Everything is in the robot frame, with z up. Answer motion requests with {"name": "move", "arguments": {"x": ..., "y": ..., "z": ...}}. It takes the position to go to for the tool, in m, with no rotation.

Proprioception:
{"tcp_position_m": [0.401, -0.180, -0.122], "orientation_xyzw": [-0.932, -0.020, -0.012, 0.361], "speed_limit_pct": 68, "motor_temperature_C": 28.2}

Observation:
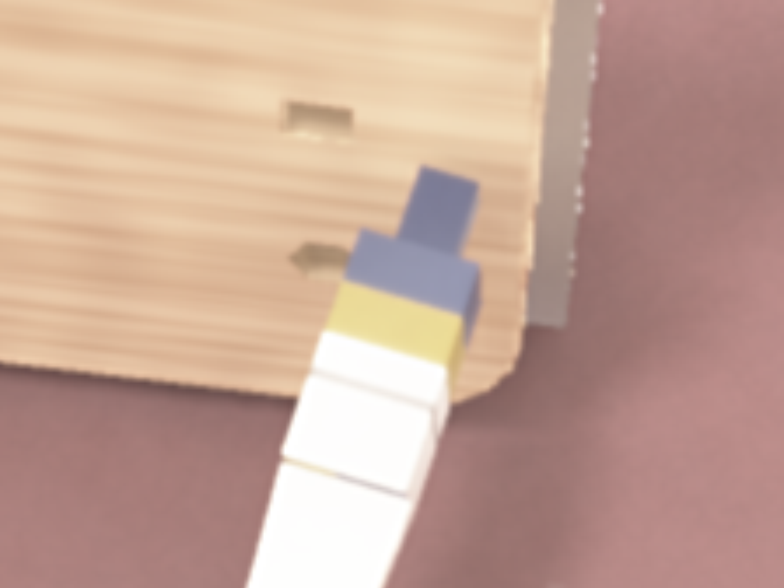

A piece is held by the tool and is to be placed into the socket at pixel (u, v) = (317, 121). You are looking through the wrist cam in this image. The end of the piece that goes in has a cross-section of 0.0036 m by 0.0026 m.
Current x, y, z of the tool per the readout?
[0.401, -0.180, -0.122]
